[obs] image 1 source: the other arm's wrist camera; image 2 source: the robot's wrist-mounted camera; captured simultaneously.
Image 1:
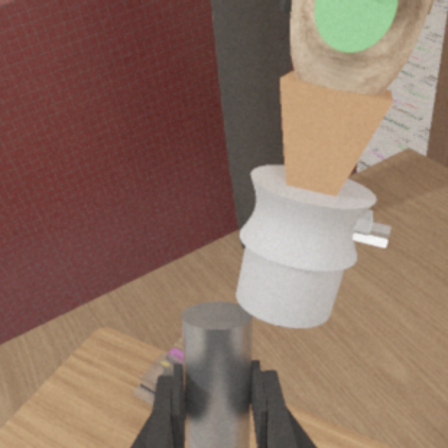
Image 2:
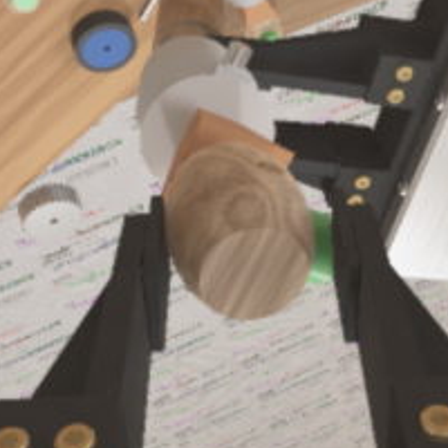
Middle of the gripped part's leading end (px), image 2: [190, 83]
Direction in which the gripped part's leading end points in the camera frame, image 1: [-0.15, 0.82, 0.55]
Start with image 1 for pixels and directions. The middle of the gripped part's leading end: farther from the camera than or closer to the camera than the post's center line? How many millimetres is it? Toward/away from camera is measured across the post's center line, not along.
Farther, 3 mm
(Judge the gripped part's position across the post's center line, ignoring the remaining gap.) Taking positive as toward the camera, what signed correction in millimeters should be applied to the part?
+3 mm
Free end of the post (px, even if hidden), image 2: [182, 135]
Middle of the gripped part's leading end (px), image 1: [283, 302]
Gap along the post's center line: 3 mm
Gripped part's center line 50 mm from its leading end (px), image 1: [331, 112]
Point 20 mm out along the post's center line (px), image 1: [216, 244]
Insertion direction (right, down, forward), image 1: [0.01, 0.89, 0.45]
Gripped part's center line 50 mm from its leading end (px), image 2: [219, 171]
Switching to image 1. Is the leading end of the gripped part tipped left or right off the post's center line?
Left
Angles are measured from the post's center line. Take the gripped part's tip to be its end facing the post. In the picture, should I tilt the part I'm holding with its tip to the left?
No
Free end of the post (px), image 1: [217, 314]
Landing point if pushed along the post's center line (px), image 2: [190, 78]
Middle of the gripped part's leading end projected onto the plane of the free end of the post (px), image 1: [282, 312]
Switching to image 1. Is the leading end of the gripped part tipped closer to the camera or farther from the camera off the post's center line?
Farther
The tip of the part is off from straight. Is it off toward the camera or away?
away
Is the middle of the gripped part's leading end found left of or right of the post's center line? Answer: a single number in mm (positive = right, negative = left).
+18
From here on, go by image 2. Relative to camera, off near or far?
Near
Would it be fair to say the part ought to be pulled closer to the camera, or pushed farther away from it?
pushed
